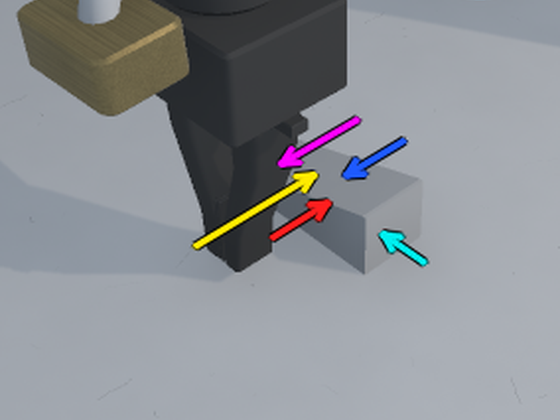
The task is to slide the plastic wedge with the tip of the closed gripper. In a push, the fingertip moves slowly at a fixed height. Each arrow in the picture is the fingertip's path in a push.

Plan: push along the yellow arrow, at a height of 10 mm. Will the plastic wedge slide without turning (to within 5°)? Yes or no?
No
